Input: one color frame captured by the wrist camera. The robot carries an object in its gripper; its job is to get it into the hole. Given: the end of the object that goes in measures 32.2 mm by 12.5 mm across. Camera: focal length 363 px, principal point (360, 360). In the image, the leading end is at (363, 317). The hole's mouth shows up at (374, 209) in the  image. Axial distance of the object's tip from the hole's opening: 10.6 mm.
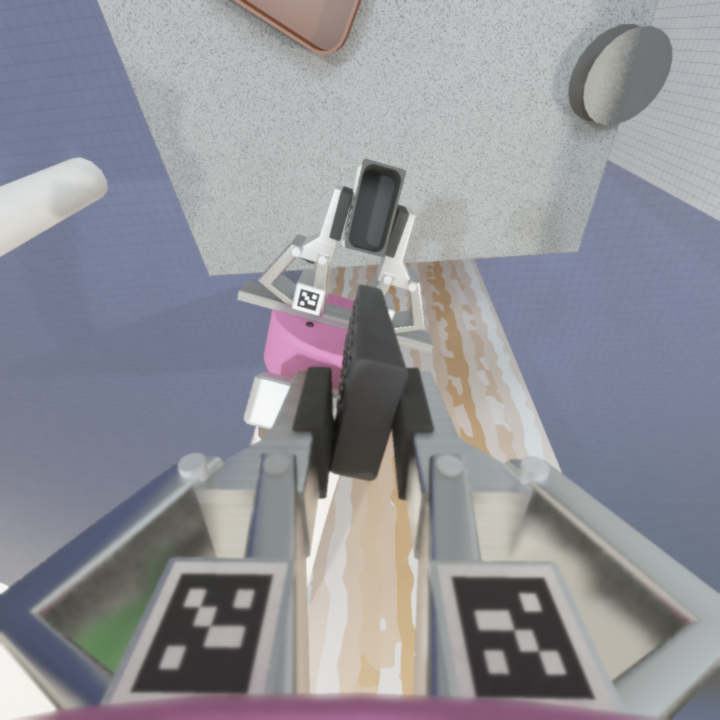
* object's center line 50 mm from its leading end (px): (364, 350)

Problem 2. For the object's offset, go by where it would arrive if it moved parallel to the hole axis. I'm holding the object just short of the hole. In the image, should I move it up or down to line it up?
up
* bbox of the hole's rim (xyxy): [346, 161, 403, 254]

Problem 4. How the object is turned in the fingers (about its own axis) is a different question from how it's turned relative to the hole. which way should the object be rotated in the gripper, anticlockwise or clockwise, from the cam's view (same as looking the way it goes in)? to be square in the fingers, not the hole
anticlockwise

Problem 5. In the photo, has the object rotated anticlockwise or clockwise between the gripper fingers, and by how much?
It has rotated 13.0° clockwise between the fingers.

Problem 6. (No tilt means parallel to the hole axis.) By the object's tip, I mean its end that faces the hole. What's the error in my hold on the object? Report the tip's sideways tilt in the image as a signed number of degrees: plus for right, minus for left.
1.8°

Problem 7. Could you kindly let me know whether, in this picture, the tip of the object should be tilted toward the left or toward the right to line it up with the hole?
The tip should be tilted toward the left.
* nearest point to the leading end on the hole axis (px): (375, 209)
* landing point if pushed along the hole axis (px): (362, 313)

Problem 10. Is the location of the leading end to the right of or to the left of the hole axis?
left

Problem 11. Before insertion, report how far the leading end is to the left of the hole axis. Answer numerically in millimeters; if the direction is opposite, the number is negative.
+5
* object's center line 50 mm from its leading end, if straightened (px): (368, 349)
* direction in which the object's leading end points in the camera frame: [0.00, -0.36, 0.93]
